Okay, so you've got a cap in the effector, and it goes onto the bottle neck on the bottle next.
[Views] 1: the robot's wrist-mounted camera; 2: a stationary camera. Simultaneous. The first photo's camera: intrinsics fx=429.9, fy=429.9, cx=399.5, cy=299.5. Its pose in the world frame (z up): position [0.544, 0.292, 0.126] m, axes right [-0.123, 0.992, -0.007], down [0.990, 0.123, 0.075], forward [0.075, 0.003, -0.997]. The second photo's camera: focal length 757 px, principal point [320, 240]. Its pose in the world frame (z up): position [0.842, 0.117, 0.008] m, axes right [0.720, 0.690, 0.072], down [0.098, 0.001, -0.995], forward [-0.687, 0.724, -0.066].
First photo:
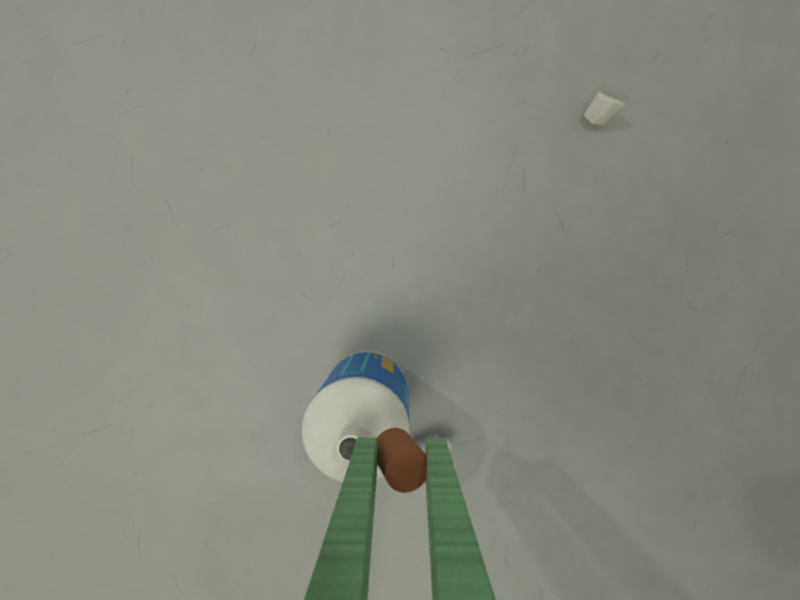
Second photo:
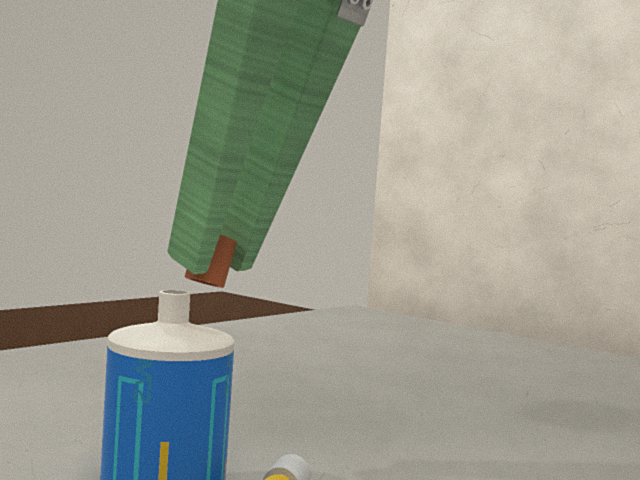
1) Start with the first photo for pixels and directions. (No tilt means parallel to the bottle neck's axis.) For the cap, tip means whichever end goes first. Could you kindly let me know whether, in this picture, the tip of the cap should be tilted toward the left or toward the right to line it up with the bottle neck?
The tip should be tilted toward the right.
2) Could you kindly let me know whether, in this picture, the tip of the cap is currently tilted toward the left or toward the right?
The tip is tilted toward the left.
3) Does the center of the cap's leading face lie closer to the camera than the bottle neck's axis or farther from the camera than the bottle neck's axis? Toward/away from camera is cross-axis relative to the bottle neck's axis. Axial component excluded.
closer
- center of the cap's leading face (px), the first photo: [392, 447]
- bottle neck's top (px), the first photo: [350, 449]
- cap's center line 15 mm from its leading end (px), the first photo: [404, 465]
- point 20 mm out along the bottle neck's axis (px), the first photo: [343, 474]
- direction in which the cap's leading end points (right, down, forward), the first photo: [-0.29, -0.07, 0.95]
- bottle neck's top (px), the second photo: [175, 292]
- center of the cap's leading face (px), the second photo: [204, 282]
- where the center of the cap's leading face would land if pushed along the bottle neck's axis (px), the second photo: [203, 288]
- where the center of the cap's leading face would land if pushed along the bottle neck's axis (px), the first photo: [393, 445]
